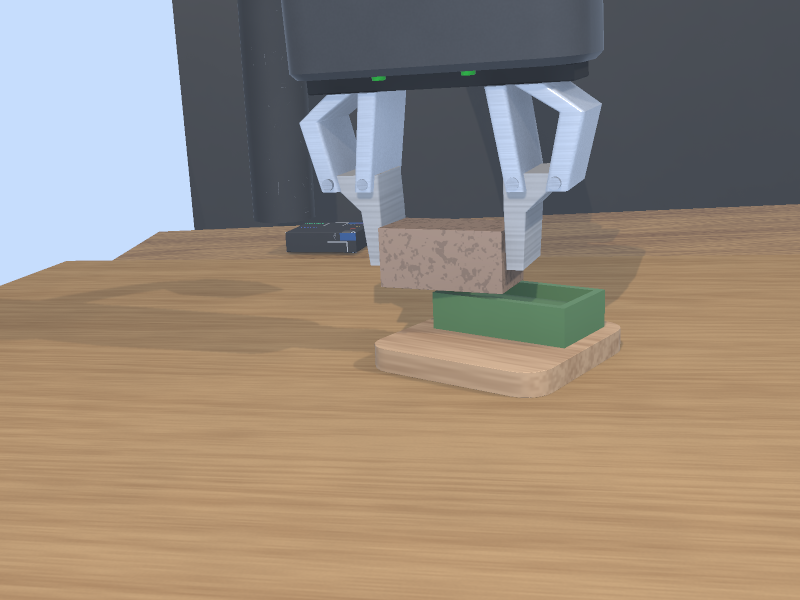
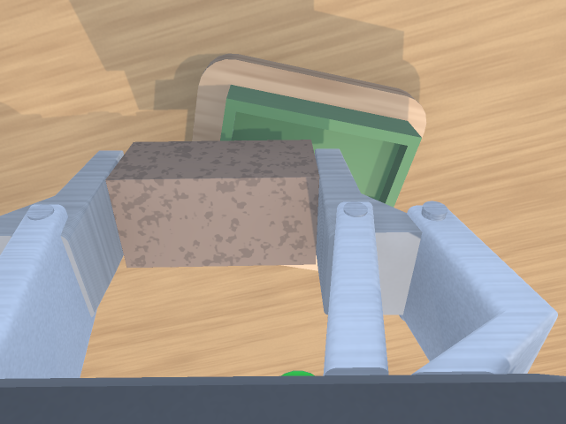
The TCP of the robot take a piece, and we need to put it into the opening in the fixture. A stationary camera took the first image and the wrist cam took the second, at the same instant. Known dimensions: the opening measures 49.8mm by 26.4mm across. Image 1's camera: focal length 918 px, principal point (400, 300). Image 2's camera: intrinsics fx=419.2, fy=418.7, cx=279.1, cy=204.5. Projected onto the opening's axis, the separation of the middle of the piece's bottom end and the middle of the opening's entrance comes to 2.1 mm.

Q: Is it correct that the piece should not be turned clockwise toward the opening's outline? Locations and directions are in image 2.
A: No
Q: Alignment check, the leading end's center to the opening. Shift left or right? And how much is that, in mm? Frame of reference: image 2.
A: 25.5 mm right
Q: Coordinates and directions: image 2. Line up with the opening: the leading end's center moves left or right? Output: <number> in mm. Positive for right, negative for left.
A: 25.5
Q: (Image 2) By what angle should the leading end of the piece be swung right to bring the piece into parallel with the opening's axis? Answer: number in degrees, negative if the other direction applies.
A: 0
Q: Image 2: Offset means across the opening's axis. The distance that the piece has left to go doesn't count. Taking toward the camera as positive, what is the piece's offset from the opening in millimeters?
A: -2.7 mm
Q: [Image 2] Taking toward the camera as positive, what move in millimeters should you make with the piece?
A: 2.7 mm
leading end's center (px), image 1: (452, 283)
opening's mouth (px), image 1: (517, 290)
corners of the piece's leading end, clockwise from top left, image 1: (381, 287), (408, 273), (523, 279), (502, 294)
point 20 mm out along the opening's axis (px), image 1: (516, 238)
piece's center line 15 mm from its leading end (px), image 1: (451, 245)
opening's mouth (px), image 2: (312, 170)
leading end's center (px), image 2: (225, 181)
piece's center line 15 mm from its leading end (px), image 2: (220, 208)
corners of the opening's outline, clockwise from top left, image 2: (236, 111), (407, 145), (378, 221), (222, 194)
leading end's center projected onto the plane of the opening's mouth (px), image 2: (226, 178)
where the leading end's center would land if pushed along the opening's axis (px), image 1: (452, 288)
